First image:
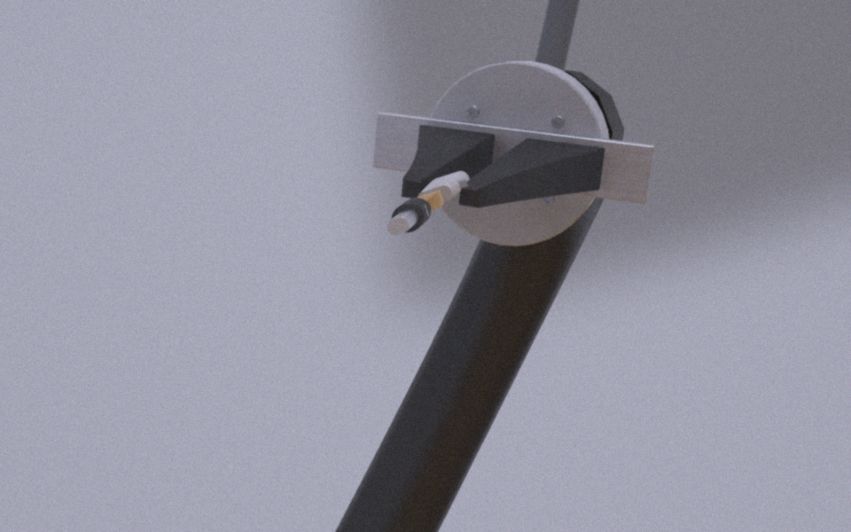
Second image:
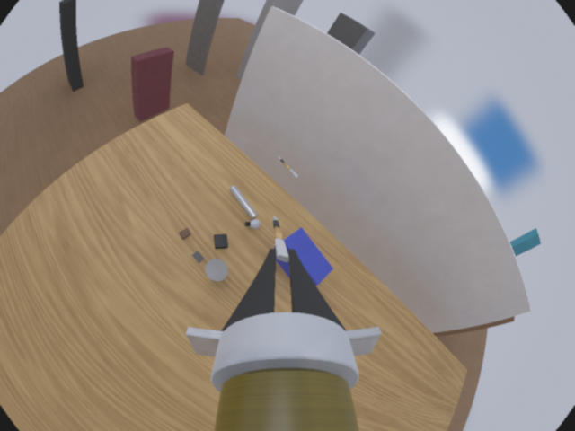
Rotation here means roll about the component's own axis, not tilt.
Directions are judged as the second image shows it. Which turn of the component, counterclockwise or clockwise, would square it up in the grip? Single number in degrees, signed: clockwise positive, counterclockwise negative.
-24
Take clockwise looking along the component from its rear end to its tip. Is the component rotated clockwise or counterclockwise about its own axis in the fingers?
clockwise
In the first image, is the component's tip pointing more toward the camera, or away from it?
toward
